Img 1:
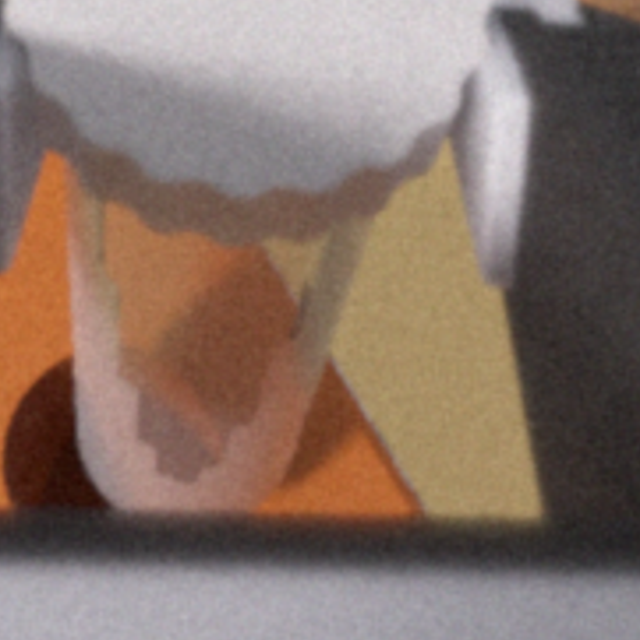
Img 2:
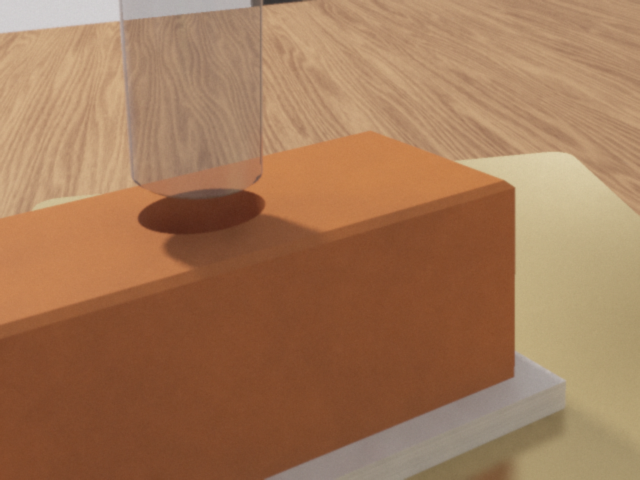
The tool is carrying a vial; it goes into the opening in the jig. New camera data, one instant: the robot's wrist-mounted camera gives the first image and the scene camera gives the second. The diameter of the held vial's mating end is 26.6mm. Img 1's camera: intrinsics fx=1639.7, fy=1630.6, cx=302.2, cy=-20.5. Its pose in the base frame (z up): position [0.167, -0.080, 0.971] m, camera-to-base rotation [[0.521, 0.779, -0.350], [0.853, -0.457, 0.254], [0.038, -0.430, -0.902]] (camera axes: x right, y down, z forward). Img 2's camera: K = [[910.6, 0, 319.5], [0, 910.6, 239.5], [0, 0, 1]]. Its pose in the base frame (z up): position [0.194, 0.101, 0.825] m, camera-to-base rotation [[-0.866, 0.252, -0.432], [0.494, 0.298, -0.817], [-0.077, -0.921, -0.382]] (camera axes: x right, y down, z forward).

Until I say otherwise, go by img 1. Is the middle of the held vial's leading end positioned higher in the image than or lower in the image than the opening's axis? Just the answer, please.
Higher
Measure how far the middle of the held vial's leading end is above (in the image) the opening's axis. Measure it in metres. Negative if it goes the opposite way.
0.002
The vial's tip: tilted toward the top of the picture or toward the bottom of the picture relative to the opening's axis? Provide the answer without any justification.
Down
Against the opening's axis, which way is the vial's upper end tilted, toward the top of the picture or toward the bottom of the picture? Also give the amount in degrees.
6° up
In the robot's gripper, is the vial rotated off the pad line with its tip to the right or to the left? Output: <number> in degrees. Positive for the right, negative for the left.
-3
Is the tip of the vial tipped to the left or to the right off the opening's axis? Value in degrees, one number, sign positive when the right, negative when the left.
-4
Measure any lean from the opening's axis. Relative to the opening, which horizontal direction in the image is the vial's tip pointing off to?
Left
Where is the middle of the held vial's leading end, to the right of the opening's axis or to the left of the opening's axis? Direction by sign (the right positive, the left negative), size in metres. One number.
0.010
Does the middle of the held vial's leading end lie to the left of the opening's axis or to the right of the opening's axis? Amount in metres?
0.010 m right
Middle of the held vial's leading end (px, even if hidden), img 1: (188, 422)
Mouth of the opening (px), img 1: (112, 453)
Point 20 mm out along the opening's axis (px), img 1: (100, 424)
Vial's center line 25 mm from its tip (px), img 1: (197, 355)
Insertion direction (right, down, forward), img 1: [-0.04, 0.43, 0.90]
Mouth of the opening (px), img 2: (201, 209)
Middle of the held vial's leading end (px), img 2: (197, 175)
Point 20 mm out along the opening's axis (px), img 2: (189, 120)
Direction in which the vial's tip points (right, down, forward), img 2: [-0.03, 0.90, 0.44]
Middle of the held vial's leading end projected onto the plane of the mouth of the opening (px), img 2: (204, 225)
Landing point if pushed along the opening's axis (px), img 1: (190, 438)
